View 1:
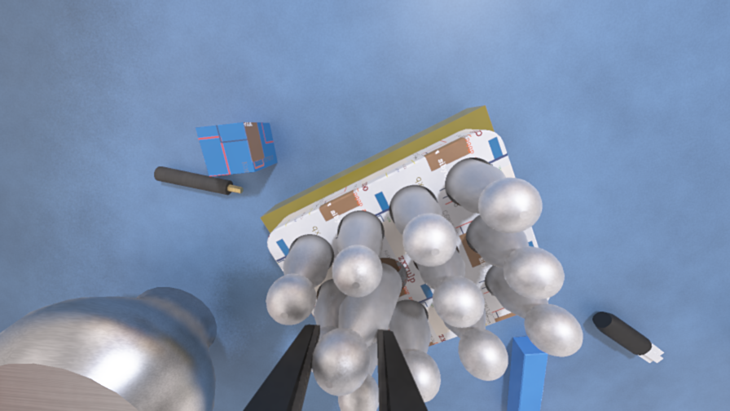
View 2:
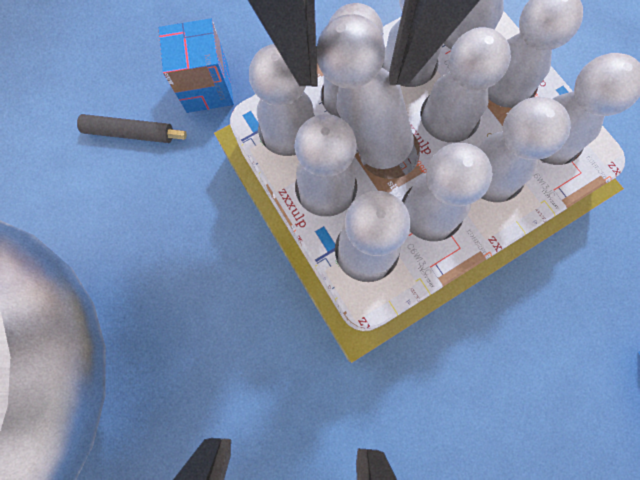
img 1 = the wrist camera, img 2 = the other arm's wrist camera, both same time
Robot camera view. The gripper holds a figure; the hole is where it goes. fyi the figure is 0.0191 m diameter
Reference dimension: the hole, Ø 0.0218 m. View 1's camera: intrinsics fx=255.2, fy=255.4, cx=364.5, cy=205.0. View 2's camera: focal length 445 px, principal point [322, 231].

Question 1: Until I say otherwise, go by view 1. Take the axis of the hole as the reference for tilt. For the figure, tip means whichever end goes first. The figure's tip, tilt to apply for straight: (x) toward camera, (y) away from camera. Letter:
x
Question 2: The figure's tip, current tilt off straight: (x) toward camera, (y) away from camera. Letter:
y
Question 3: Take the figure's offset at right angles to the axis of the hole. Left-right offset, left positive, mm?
1.7 mm
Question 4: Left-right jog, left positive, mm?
-1.7 mm
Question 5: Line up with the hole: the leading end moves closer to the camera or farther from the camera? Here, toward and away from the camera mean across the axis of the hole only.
farther
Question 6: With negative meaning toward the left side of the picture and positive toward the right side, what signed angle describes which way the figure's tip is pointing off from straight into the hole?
+16.6°
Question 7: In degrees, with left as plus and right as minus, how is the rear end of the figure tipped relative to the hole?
+16.6°
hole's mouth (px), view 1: [385, 277]
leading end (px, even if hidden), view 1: [382, 281]
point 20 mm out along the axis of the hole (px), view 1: [387, 305]
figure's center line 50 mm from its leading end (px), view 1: [338, 365]
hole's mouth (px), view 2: [389, 150]
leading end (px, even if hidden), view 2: [385, 144]
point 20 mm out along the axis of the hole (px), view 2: [398, 122]
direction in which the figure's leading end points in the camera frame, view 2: [0.31, 0.30, 0.90]
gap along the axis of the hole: 4.0 mm
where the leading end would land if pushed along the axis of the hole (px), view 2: [384, 149]
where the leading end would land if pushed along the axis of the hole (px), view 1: [381, 276]
